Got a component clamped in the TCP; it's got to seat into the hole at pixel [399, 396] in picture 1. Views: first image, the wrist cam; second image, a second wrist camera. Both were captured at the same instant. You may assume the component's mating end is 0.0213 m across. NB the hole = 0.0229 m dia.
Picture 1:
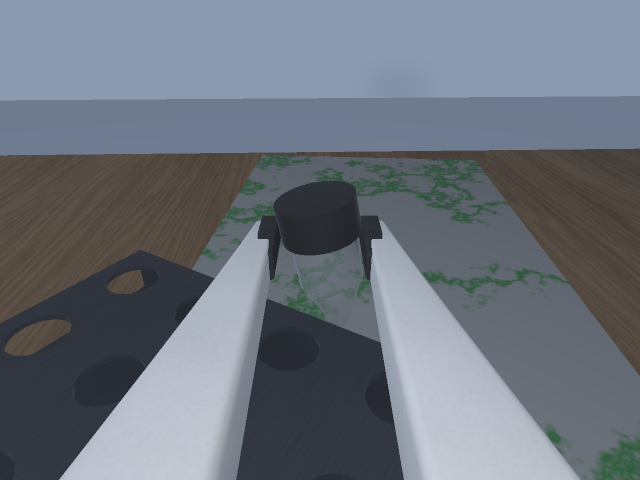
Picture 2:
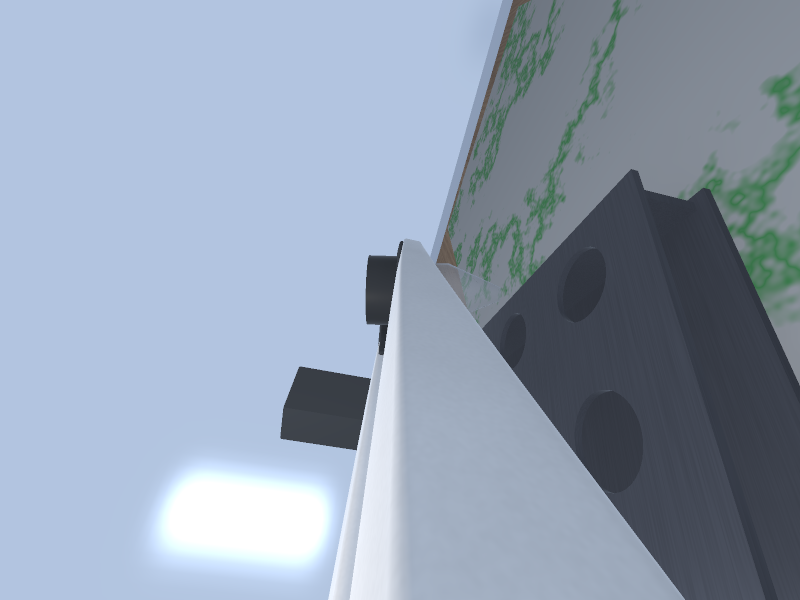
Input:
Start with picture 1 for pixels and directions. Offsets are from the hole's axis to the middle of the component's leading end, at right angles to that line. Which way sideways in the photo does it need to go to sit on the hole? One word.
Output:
right
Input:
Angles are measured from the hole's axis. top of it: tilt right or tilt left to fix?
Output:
right
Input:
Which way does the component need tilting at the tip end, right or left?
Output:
Left
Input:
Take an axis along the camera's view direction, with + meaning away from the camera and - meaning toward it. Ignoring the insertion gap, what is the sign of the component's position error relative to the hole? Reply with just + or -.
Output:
+
